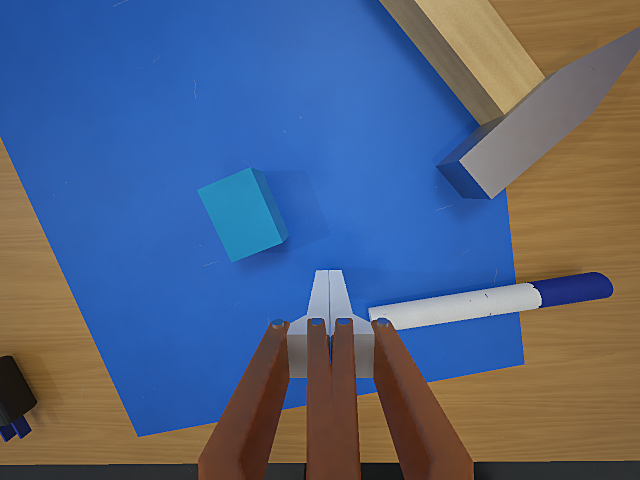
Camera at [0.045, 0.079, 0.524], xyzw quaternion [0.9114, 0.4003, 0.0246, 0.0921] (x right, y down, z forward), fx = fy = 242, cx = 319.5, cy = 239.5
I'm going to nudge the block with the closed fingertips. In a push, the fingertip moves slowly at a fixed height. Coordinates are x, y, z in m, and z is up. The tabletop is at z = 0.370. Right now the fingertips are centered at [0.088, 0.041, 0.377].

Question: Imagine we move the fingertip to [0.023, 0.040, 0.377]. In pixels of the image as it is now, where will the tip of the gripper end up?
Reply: [254, 210]

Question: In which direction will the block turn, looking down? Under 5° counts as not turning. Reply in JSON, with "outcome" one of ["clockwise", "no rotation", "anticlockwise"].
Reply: {"outcome": "anticlockwise"}
